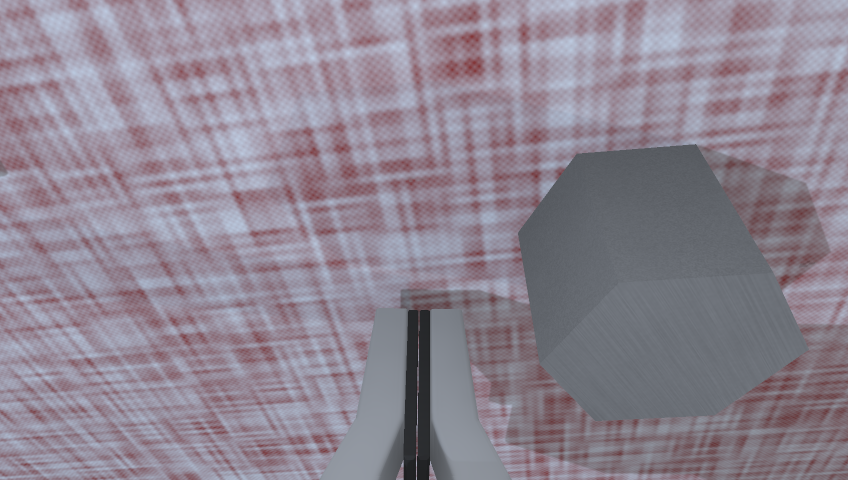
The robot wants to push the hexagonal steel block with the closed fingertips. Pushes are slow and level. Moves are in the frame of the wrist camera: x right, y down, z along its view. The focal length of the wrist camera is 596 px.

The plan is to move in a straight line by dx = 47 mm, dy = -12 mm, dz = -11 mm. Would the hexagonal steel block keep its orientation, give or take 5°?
No

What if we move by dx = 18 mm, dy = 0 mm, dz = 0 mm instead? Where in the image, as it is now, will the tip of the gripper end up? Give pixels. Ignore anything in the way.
[499, 331]
